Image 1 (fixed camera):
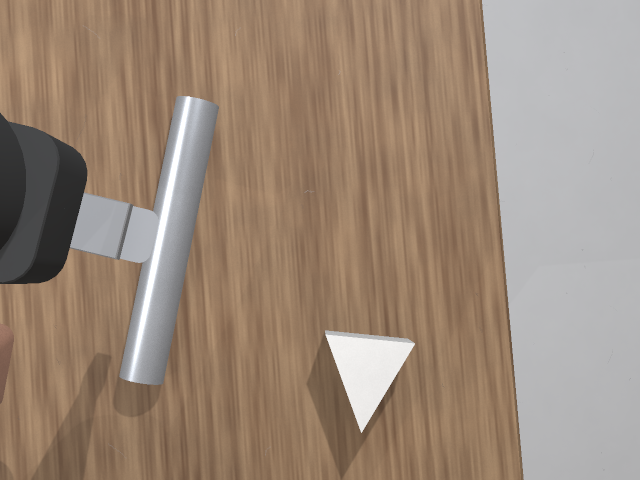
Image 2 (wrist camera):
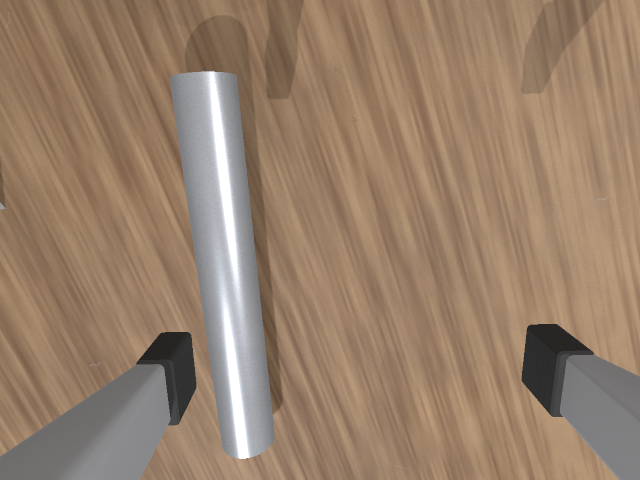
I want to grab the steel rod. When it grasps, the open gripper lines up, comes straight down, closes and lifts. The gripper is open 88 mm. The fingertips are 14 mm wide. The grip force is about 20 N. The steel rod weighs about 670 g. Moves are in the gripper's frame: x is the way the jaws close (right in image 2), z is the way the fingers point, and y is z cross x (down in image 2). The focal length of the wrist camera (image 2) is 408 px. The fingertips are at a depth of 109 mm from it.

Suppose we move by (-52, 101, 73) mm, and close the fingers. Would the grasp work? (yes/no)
no

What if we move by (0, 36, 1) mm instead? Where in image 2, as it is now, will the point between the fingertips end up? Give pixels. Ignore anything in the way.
(358, 466)

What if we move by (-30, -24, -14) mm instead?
(231, 296)

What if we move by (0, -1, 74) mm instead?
(342, 269)

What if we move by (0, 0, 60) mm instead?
(344, 281)
